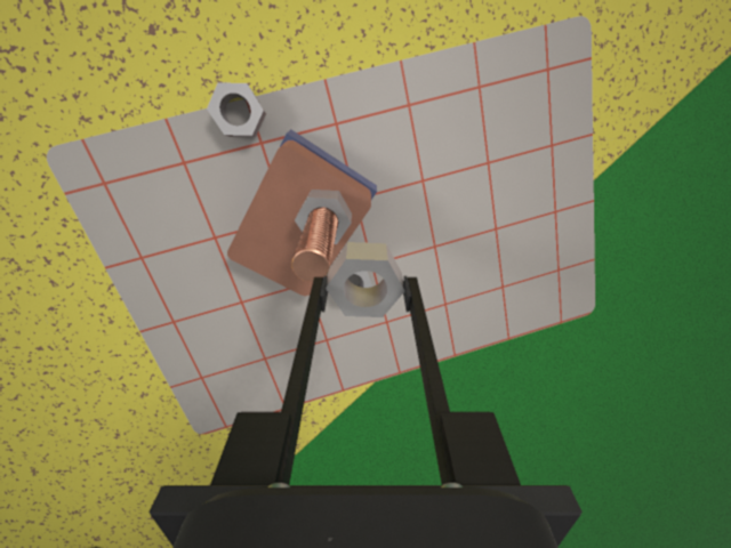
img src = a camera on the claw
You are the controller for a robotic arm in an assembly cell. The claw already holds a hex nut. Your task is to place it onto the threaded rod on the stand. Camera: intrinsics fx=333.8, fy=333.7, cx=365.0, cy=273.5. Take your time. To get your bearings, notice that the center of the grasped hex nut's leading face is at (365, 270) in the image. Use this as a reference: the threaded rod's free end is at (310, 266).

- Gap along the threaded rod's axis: 1.1 mm

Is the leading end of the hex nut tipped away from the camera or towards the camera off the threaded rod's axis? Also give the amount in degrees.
0.0 degrees
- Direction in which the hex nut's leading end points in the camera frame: [0.00, -0.52, 0.85]
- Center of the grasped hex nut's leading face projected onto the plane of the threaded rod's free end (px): (365, 269)
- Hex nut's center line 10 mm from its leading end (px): (365, 281)

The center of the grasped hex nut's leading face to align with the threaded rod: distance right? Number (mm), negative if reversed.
-27.9

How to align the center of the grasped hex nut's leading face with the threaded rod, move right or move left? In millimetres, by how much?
27.9 mm left
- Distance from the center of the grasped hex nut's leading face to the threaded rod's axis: 28.0 mm
